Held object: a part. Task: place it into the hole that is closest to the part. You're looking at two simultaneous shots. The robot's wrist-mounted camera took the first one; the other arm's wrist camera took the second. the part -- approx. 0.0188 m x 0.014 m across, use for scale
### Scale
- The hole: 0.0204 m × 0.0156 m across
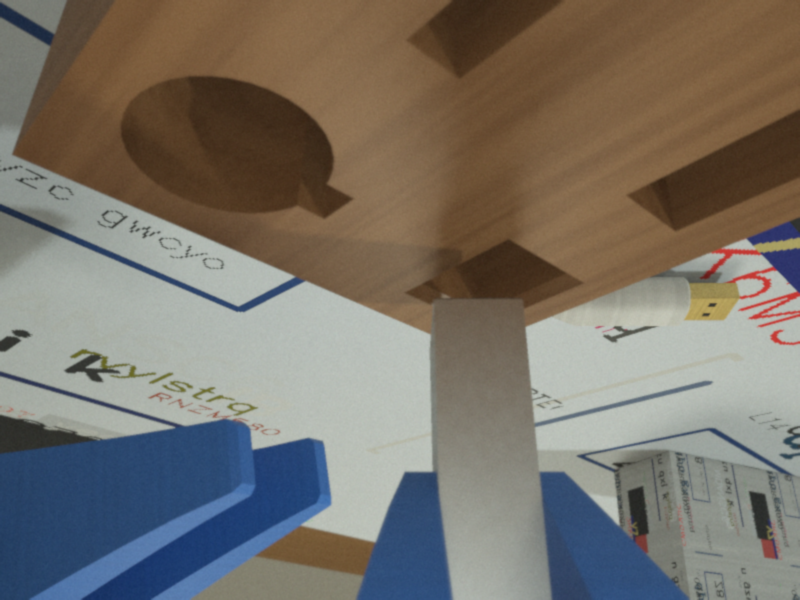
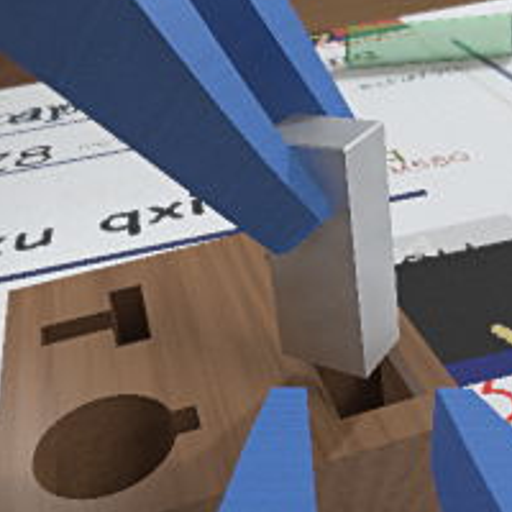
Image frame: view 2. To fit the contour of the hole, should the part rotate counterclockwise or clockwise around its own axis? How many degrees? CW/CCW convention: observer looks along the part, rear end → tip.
clockwise, 42°

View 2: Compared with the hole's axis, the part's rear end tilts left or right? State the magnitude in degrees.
right, 1°

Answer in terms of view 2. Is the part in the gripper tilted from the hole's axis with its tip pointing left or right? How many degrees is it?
left, 1°

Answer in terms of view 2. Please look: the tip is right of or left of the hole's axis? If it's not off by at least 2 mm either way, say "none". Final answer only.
left

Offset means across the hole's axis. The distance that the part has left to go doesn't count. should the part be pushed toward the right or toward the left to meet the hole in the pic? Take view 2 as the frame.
toward the right

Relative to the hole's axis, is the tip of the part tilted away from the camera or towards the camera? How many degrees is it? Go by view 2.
towards, 2°

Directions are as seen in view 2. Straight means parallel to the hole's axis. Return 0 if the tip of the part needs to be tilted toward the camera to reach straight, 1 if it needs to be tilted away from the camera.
1

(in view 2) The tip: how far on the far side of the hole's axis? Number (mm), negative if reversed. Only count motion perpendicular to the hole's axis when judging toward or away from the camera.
-2

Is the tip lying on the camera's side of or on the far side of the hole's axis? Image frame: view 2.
camera's side
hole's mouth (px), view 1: [492, 288]
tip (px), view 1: [473, 323]
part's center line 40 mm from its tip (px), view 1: [487, 575]
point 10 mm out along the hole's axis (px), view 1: [494, 339]
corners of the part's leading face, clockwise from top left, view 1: [436, 298], [519, 297], [505, 346], [432, 346]
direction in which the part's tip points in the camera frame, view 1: [0.00, -0.88, 0.48]
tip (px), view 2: [340, 347]
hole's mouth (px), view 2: [359, 370]
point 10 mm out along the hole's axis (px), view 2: [355, 330]
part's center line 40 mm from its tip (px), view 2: [320, 160]
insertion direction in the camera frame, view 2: [0.13, 0.89, 0.44]
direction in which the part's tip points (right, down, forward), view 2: [0.12, 0.90, 0.41]
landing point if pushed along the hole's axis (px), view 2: [344, 379]
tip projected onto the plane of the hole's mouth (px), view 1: [472, 283]

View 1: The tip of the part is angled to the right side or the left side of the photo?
It is angled to the left side.
